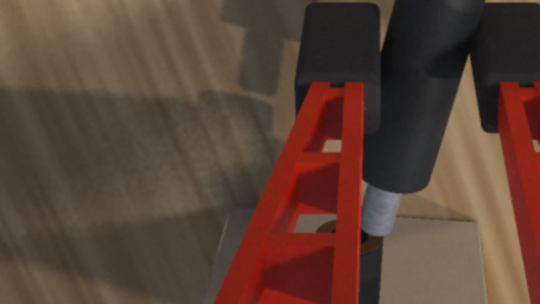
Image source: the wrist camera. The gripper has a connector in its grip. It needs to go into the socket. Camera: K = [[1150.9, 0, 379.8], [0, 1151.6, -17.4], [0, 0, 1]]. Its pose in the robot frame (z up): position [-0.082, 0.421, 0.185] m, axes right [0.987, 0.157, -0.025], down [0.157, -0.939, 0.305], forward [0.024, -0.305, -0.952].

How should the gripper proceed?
Swing the connector's tail end 10.4 degrees left and 5.9 degrees away from the camera, pivoting on its tip. Move the connector 4 mm left. Then guide it straight in.

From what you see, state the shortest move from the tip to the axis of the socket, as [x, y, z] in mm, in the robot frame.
[-3.6, -0.4, 0.0]

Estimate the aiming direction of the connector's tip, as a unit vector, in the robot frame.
[-0.08, -0.99, -0.10]

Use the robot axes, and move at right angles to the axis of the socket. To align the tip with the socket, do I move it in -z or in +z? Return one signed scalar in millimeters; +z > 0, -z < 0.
0

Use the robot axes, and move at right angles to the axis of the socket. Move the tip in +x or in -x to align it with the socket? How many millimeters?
-x, 4 mm

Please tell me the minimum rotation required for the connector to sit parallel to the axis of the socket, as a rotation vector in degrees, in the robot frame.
[-6, -1, 10]

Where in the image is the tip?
[373, 228]

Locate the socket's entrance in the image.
[349, 236]

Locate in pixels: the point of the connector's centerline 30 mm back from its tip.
[422, 59]

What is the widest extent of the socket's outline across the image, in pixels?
38 px

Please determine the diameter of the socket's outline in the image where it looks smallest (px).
20 px

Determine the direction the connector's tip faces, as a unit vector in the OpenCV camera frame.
[-0.24, 0.89, 0.39]

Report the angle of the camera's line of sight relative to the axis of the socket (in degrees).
59.8 degrees

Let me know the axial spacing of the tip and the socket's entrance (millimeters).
2 mm

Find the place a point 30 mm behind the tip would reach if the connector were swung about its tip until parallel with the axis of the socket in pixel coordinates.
[385, 45]

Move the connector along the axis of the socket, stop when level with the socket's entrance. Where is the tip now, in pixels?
[372, 237]
